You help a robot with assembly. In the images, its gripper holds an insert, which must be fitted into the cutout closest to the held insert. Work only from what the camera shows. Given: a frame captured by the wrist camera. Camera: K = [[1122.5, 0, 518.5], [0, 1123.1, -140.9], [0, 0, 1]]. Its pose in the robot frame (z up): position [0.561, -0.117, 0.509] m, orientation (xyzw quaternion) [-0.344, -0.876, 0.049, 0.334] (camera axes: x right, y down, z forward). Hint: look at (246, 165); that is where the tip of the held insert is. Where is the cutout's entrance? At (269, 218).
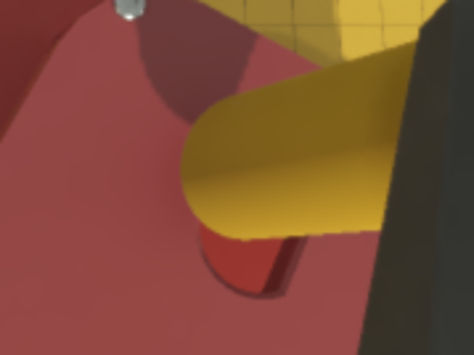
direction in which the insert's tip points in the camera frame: [-0.60, 0.28, 0.75]
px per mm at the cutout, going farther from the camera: 6.8

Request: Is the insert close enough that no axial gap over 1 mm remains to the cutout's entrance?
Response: no
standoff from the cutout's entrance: 6.7 mm
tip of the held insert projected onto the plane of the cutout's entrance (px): (229, 170)

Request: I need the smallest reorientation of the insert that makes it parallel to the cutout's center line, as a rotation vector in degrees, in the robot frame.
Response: [4, 1, 0]

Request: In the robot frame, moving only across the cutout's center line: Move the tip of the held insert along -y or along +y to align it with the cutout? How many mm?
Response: 9.0 mm +y

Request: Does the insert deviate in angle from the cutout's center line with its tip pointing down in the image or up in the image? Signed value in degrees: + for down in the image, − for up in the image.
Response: -2

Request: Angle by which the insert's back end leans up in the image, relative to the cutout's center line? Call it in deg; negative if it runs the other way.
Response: -2

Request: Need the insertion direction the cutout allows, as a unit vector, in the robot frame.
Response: [0.00, 0.00, -1.00]

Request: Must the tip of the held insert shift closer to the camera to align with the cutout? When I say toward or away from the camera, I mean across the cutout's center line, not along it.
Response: no

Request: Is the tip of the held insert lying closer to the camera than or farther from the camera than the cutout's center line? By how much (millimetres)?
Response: 4.7 mm closer

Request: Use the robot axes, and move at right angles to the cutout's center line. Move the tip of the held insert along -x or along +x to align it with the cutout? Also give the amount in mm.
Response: 0.5 mm +x

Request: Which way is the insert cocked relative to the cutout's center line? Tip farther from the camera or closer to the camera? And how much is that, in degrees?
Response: 3° closer

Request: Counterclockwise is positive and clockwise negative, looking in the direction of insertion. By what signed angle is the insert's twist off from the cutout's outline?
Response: +4°

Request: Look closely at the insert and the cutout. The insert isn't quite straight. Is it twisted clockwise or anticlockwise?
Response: anticlockwise

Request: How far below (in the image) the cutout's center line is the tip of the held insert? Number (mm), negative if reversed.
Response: -7.7
